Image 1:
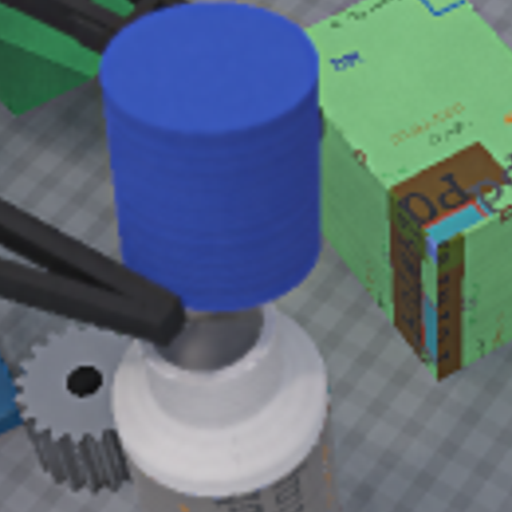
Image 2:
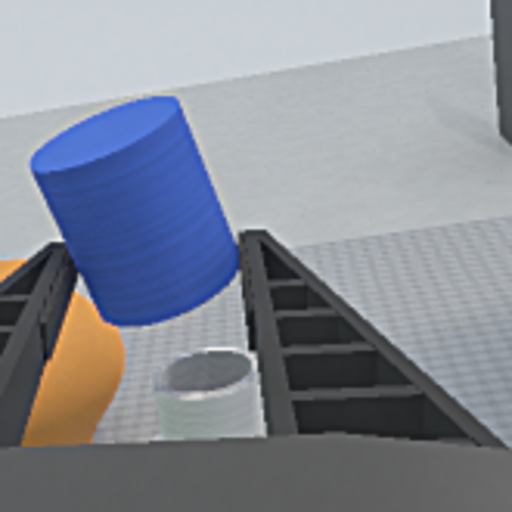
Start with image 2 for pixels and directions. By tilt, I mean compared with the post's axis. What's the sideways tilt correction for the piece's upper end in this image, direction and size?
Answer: Right, 12°
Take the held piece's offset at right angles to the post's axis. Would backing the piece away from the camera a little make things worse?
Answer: Yes
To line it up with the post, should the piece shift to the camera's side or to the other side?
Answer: the camera's side
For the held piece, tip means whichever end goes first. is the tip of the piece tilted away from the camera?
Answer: yes
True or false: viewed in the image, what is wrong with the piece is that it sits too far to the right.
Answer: False
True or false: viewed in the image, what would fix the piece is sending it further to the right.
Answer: True
